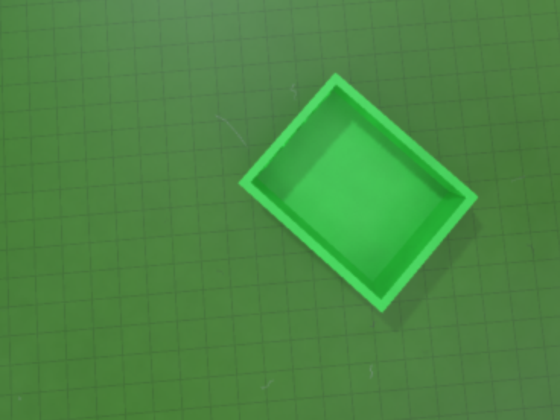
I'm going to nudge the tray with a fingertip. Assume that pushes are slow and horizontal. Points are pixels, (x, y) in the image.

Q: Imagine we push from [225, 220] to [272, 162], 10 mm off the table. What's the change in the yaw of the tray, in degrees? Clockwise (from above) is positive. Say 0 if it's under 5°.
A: 23
